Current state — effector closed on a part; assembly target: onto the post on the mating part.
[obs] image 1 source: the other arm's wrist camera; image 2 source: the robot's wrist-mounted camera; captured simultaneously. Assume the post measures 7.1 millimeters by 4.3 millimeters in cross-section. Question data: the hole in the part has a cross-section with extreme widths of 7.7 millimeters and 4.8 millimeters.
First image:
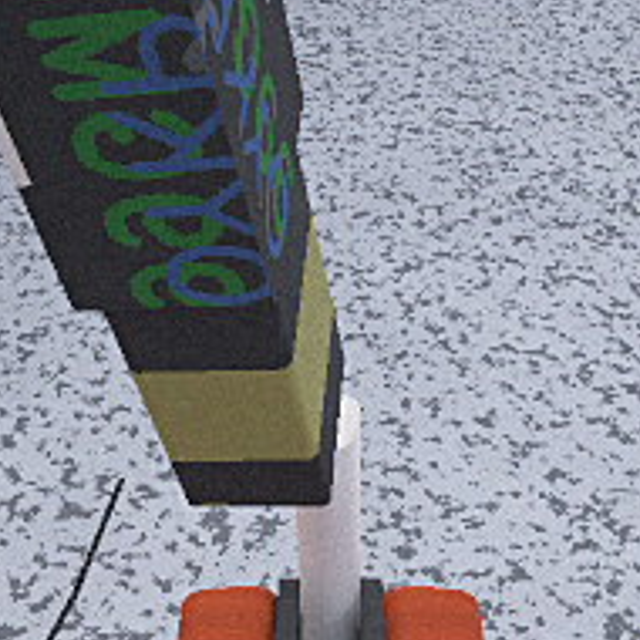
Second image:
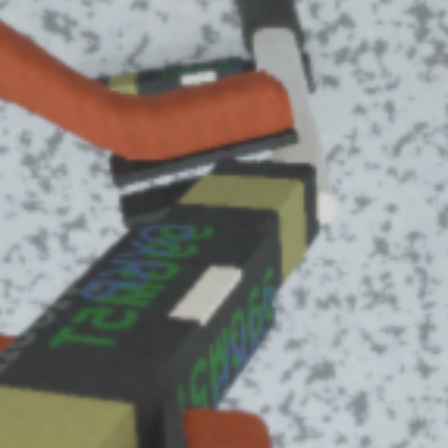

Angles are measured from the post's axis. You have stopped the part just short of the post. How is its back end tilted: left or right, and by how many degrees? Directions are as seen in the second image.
Left, 20°
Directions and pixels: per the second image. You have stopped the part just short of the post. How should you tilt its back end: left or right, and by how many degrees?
Right, 20°
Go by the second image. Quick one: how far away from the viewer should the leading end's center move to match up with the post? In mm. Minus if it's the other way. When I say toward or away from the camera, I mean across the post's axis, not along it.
3.7
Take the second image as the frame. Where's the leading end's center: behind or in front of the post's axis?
In front
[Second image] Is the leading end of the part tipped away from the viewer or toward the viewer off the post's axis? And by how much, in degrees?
7 degrees away
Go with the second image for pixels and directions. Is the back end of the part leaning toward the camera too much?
Yes
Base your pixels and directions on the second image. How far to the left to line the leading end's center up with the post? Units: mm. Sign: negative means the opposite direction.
-4.5
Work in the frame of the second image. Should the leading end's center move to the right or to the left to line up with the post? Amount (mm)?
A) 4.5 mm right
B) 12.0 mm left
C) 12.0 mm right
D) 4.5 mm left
A
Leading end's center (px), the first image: (268, 429)
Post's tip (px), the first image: (326, 421)
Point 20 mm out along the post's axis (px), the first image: (319, 159)
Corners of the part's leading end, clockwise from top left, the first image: (211, 357), (346, 354), (331, 509), (186, 509)
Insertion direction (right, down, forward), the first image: [0.02, 0.75, 0.66]
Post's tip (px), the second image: (308, 209)
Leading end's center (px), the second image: (269, 197)
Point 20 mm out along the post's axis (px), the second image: (324, 289)
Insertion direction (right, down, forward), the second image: [0.11, -0.57, 0.81]
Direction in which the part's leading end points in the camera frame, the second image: [0.46, -0.49, 0.74]
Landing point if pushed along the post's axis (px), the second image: (268, 188)
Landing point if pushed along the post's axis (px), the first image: (270, 460)
